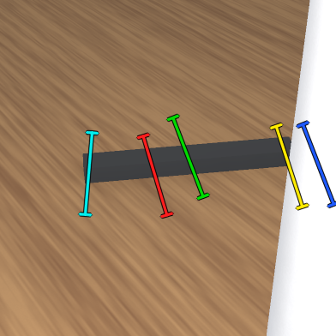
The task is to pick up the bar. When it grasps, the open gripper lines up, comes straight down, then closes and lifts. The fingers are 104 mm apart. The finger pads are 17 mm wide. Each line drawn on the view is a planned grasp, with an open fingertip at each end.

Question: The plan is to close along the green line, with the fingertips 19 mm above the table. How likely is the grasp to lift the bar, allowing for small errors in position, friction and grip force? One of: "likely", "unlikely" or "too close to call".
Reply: unlikely
